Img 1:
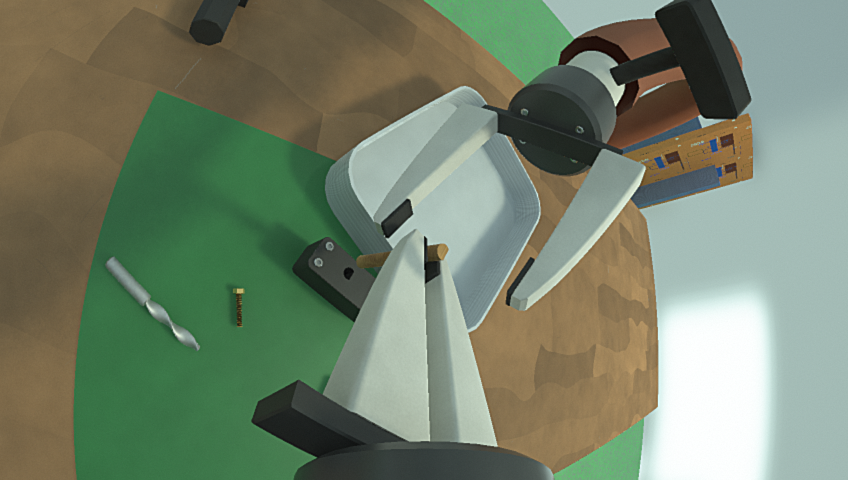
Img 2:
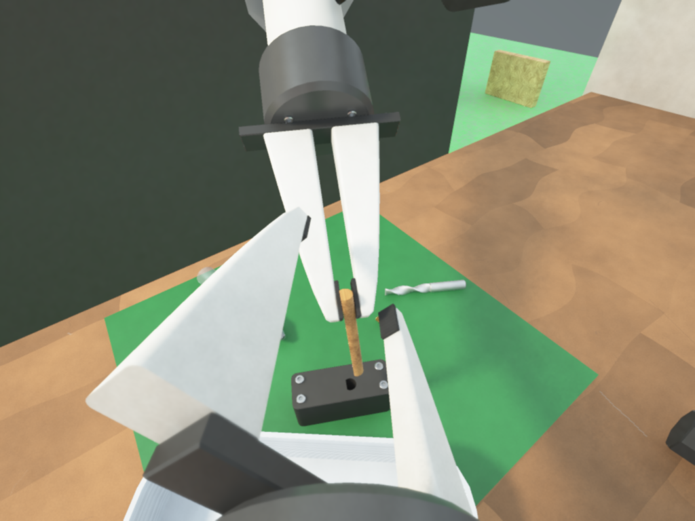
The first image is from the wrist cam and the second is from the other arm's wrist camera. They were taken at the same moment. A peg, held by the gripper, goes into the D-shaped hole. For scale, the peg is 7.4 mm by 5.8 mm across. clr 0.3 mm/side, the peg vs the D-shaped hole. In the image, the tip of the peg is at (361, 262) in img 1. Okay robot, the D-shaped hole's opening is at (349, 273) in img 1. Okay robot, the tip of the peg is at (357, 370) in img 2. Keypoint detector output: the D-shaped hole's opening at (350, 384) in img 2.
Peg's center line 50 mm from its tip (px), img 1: (421, 254)
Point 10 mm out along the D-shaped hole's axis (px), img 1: (357, 271)
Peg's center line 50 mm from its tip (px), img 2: (347, 314)
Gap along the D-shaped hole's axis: 18.9 mm
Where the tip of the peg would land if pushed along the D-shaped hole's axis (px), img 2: (357, 385)
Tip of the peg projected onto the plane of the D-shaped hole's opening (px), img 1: (345, 266)

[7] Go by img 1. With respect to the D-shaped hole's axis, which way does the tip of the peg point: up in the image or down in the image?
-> Up

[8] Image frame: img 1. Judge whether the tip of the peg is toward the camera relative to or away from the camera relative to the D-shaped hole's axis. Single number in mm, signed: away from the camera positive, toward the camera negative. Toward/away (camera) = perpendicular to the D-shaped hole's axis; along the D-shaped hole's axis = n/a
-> -1.2

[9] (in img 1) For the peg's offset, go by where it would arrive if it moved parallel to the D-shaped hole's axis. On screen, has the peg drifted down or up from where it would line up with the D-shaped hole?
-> Up

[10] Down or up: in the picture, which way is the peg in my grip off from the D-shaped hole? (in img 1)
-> up
